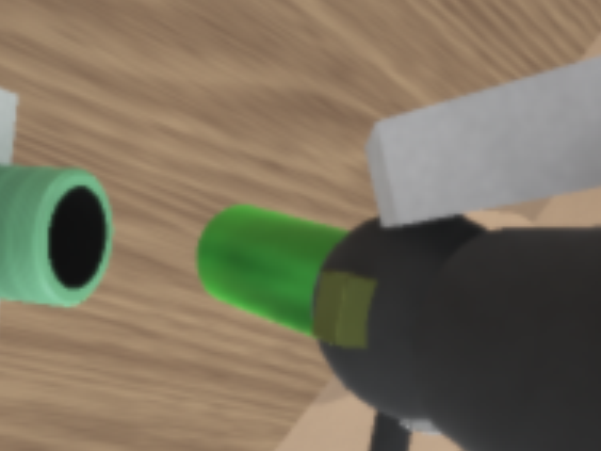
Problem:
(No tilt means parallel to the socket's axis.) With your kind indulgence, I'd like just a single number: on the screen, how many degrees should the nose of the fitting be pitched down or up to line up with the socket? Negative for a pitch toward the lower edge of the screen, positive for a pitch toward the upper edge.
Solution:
-7°
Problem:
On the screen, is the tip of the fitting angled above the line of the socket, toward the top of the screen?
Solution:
Yes
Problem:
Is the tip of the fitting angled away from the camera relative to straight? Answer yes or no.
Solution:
yes
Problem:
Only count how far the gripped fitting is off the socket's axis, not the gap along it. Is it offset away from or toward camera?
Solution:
Away
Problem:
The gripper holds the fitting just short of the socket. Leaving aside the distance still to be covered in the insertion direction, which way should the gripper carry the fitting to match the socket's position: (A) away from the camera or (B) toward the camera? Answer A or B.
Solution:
B
